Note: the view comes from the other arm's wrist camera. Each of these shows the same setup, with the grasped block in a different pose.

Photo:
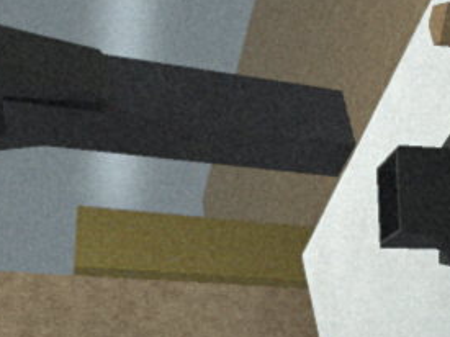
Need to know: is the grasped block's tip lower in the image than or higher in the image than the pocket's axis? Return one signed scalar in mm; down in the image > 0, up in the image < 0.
-14.0
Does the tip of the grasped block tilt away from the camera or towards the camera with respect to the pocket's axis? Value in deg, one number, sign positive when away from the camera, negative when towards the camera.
7
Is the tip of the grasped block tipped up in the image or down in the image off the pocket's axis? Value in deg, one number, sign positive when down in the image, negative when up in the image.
3
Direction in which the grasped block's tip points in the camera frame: [0.95, 0.04, 0.30]

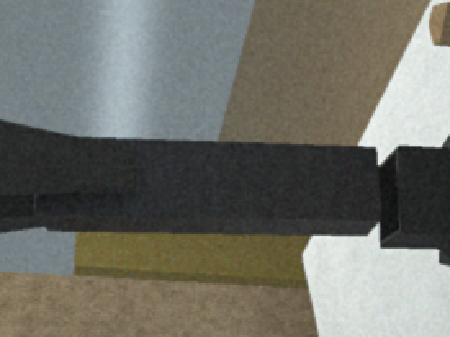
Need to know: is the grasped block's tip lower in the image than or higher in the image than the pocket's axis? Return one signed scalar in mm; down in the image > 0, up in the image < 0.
-1.1
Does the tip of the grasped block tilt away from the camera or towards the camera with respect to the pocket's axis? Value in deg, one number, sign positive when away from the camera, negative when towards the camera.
-3
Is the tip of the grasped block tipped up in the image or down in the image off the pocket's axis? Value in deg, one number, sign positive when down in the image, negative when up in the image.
-1
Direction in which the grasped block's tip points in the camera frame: [0.99, 0.00, 0.11]

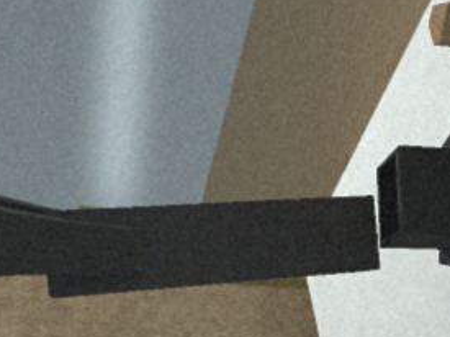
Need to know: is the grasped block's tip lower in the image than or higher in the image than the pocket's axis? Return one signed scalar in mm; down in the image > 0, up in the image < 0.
8.7
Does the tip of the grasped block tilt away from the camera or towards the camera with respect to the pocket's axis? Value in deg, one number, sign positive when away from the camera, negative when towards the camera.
6
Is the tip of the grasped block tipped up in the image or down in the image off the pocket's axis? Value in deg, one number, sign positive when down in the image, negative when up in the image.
-5
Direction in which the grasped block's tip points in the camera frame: [0.96, -0.09, 0.26]
